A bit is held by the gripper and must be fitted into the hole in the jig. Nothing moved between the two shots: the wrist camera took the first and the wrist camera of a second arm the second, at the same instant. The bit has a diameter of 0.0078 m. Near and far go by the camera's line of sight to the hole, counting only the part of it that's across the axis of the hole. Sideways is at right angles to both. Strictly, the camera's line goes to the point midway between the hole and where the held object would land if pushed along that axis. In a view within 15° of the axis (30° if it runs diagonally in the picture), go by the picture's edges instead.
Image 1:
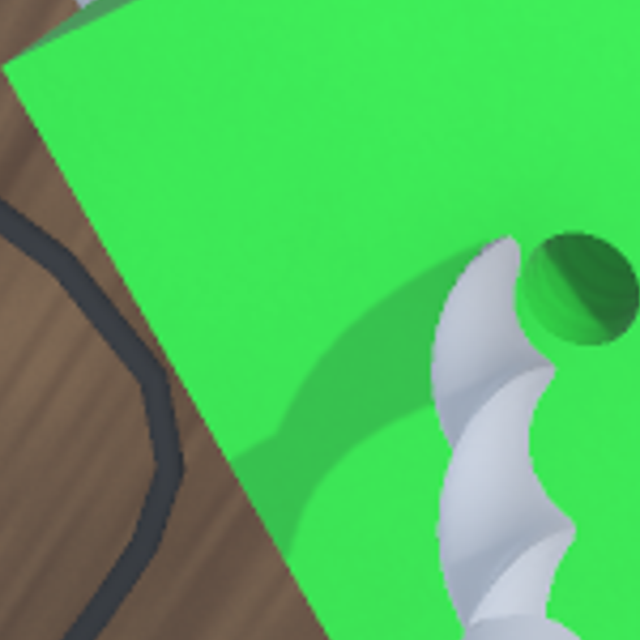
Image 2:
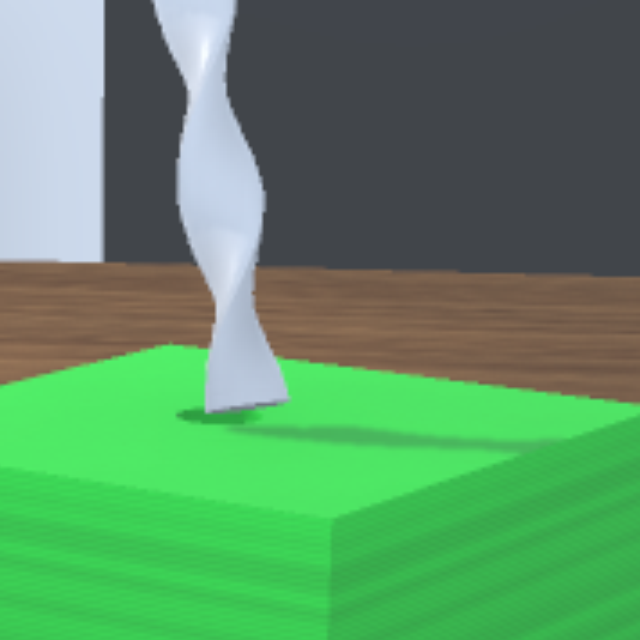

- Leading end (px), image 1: [486, 286]
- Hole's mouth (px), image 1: [581, 289]
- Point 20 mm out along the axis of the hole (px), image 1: [484, 424]
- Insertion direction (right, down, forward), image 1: [0.29, -0.28, 0.92]
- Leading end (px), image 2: [247, 407]
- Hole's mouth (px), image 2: [220, 415]
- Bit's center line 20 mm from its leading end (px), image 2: [219, 187]
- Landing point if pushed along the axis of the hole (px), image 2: [247, 427]
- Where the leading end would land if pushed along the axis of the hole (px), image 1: [495, 274]

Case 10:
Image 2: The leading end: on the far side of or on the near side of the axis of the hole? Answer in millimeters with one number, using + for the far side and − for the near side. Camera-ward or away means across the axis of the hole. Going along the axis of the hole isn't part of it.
-5.4

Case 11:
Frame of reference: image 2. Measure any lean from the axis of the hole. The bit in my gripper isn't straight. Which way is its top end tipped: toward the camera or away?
Away from the camera.

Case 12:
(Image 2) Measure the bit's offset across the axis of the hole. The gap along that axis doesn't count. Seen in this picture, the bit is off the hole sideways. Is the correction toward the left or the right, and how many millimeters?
Toward the left, 2.5 mm

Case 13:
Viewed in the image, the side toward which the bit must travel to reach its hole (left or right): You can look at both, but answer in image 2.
Left
